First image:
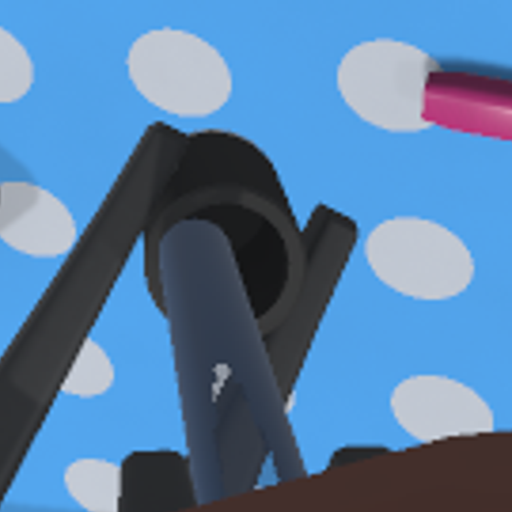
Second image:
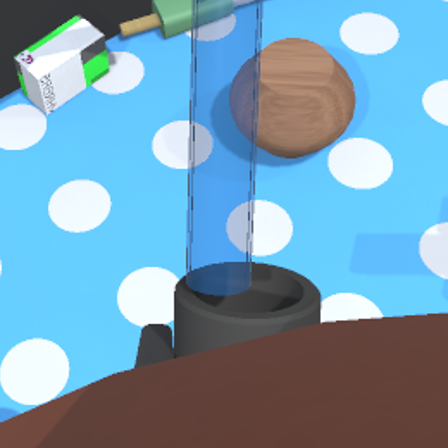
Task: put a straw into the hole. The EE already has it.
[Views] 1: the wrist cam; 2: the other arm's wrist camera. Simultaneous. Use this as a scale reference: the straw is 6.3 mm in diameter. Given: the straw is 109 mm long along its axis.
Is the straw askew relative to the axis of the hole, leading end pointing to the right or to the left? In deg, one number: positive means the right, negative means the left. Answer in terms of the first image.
-1
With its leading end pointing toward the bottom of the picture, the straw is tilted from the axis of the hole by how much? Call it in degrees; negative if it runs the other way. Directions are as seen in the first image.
1
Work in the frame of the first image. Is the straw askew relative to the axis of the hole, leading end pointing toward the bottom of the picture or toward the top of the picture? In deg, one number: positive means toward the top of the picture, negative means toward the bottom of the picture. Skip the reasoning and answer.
-1
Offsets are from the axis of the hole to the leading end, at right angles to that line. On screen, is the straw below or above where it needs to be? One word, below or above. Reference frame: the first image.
above
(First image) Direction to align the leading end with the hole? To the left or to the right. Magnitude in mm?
right, 2.7 mm
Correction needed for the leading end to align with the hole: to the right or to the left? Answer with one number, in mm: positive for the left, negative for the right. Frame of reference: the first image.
-2.7
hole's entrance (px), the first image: [225, 265]
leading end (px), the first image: [194, 254]
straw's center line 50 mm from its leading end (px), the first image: [232, 411]
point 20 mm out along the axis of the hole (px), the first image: [237, 320]
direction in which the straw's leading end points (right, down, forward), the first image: [0.08, -0.10, 0.99]
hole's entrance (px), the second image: [247, 288]
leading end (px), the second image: [218, 282]
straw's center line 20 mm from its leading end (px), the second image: [224, 78]
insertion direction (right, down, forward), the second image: [0.01, 0.96, 0.29]
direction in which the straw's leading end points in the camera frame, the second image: [0.00, 0.96, 0.27]
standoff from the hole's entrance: 0.7 mm
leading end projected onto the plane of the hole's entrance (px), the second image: [217, 289]
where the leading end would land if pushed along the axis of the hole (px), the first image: [194, 252]
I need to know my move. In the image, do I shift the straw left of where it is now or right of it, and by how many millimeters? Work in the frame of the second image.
Right of it, 2.8 mm
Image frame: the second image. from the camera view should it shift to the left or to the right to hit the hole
to the right
